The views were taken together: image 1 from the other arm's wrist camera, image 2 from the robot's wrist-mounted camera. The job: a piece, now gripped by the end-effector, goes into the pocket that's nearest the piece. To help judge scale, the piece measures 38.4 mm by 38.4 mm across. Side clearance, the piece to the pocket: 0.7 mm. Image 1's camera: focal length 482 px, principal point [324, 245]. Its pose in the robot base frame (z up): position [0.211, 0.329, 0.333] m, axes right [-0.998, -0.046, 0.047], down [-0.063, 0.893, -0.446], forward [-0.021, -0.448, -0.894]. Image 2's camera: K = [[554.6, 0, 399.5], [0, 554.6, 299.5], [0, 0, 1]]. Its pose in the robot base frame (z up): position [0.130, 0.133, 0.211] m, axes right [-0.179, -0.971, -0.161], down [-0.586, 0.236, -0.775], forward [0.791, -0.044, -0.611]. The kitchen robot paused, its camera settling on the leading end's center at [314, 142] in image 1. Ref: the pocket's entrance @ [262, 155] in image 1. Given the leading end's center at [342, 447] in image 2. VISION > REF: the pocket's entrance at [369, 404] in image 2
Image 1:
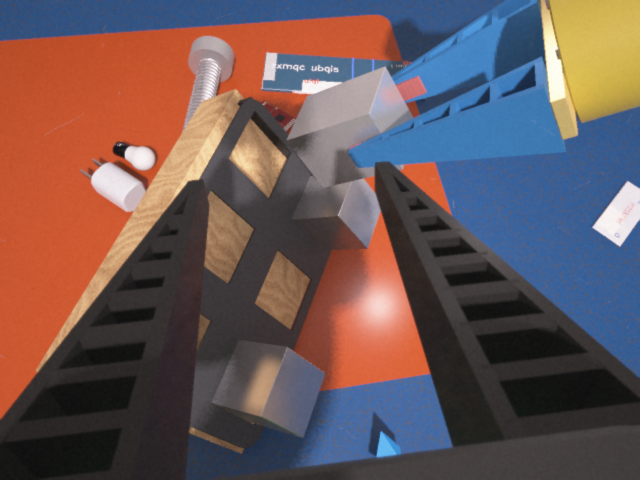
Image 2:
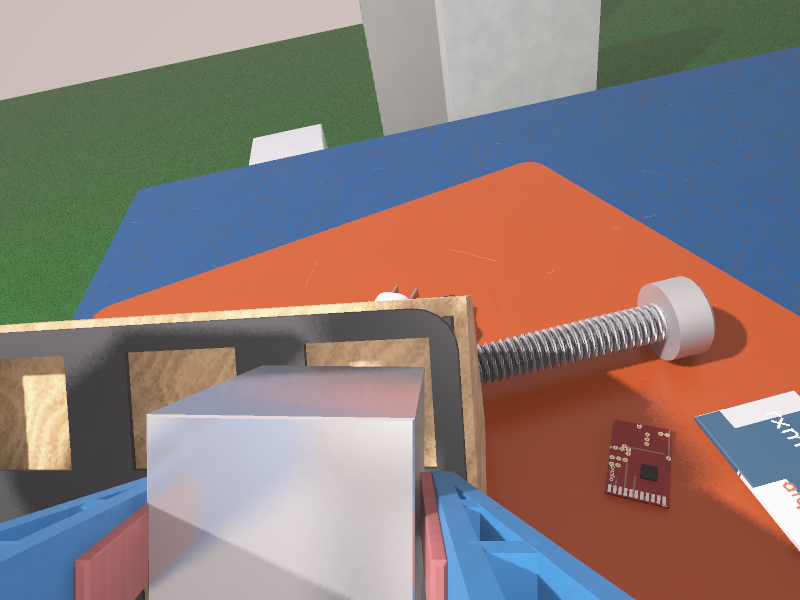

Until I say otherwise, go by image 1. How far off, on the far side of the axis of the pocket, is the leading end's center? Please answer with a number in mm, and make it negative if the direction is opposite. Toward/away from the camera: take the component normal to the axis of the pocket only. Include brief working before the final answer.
Image 1: leading end at [314, 142], pocket at [262, 155]
Image 2: leading end at [342, 447], pocket at [369, 404]
Let g be the gap along the axis, d the offset away from image 1's camera, and s the offset downward in image 1
s ≈ -1.0 mm
In image 1 it looks 31.7 mm out along the axis: 0.71 g + 0.71 d = 31.7
In image 2 it looks 3.4 mm across the axis (down is positive): 0.98 d + 0.2 s = 3.4
Solving: g = 41.0 mm, d = 3.7 mm
So: 3.7
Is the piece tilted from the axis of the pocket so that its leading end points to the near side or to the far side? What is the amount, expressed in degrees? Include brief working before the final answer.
If it were straight, the piece would be seen about 51° from end-on
It's seen about 56° from end-on
Its tail end leans 56 - 51 = 5° to the far side, so its leading end points to the near side
So: 5° to the near side
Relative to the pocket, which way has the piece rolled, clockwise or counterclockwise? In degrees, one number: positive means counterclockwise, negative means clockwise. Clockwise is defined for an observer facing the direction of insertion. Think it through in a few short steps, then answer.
Across its leading end, its midline runs from [296, 117] to [331, 165]
Matched to the pocket, that would run from [295, 119] to [332, 163]
So it's rolled about 4° clockwise
So: -4
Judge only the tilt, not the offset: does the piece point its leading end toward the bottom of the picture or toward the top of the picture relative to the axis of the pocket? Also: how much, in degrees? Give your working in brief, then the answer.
Leading end at [314, 142]
50 mm back along its center line: [390, 119]
If it were straight, that would be at [387, 126]
The difference has a component of 6.8 px toward the top of the picture
At about 1.95 px/mm, that's 6.8 / 1.95 = 3.5 mm
Its tail end leans asin(3.5 / 50) = 4° that way, so its leading end points toward the bottom of the picture
So: 4° down
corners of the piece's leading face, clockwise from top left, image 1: [306, 96], [339, 143], [323, 187], [285, 140]
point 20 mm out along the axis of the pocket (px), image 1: [285, 150]
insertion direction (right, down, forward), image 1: [-0.78, 0.03, 0.63]
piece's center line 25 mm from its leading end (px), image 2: [320, 484]
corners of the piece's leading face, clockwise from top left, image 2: [262, 365], [424, 366], [424, 530], [263, 526]
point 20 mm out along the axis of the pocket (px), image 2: [352, 419]
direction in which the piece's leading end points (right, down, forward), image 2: [0.07, -0.02, 1.00]
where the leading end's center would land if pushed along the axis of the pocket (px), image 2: [380, 409]
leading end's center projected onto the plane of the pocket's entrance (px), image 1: [265, 152]
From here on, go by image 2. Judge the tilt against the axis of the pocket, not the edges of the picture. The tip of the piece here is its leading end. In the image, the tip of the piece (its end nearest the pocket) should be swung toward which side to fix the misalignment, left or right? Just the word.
right
